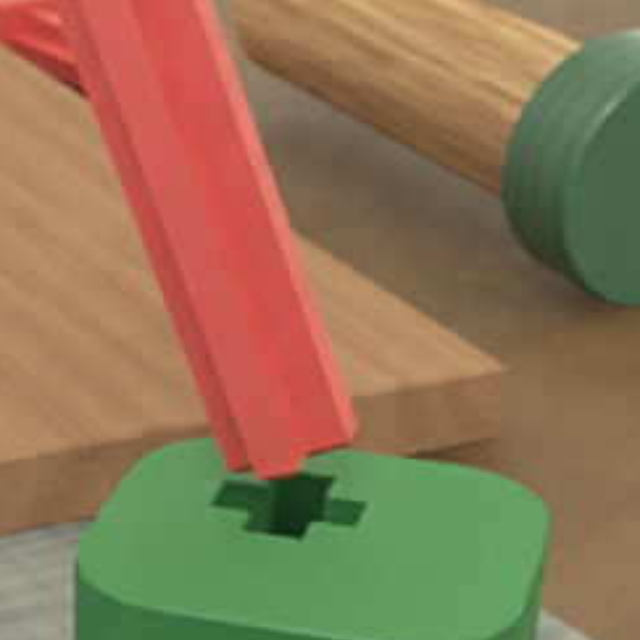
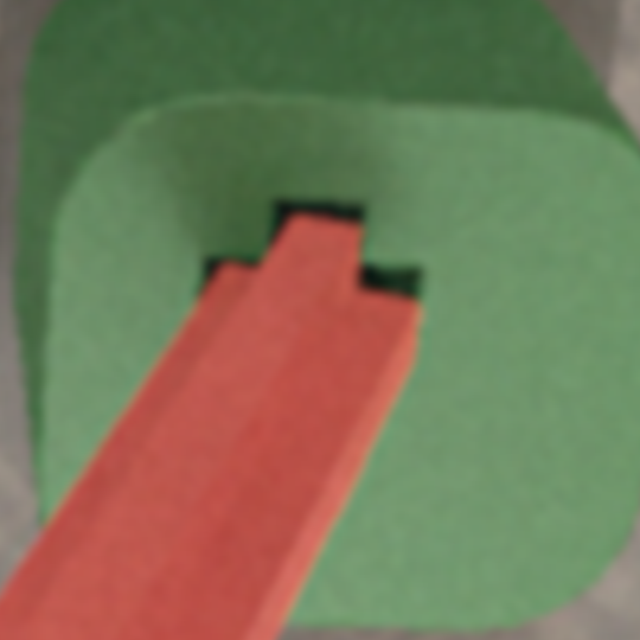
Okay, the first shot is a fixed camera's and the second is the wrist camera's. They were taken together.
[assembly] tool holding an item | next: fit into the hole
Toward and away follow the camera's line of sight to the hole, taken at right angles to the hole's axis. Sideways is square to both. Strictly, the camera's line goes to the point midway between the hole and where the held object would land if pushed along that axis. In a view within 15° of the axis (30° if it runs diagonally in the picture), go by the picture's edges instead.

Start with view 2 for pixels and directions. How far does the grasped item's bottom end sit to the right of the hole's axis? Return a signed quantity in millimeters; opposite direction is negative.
+0.6

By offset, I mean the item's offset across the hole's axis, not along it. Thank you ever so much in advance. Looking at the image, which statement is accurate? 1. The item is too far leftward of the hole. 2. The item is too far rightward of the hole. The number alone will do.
2

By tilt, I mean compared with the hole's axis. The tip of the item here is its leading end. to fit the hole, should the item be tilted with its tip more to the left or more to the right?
left

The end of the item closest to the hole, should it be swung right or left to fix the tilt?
It should be swung left.

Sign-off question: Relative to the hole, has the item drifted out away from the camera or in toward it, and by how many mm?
In toward the camera, 1.5 mm
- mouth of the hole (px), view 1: [288, 502]
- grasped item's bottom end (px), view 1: [295, 455]
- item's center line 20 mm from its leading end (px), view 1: [221, 249]
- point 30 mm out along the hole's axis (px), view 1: [309, 178]
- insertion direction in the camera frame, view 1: [0.00, 0.85, 0.53]
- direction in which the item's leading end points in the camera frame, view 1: [0.36, 0.84, 0.40]
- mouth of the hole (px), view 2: [309, 304]
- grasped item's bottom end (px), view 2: [321, 307]
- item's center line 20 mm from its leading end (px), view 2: [230, 462]
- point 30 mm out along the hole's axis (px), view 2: [395, 564]
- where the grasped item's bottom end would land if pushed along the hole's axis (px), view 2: [311, 279]
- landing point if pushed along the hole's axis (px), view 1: [293, 495]
